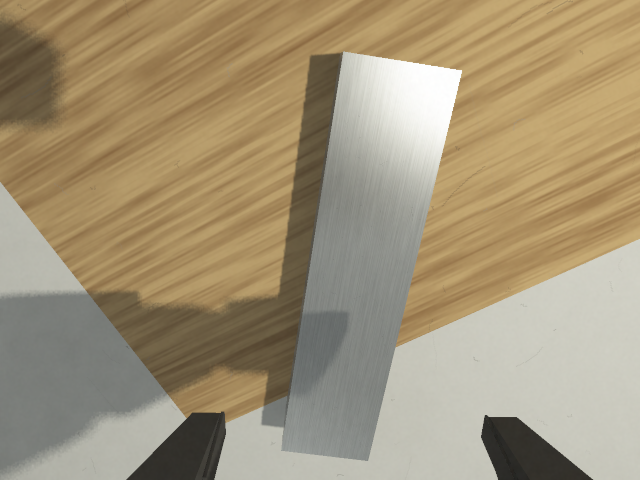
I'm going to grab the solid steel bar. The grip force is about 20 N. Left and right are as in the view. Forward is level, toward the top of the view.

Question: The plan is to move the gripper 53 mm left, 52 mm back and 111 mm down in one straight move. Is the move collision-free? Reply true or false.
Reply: false

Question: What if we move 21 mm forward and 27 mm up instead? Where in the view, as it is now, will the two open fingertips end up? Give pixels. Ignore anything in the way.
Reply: (190, 433) and (541, 438)

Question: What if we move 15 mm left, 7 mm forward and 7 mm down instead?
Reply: (172, 382) and (421, 385)

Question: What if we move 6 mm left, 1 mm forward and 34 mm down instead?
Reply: (226, 345) and (430, 348)

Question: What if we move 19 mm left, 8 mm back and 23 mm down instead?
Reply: (178, 389) and (392, 392)

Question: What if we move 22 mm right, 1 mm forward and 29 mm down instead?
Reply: (313, 355) and (524, 358)
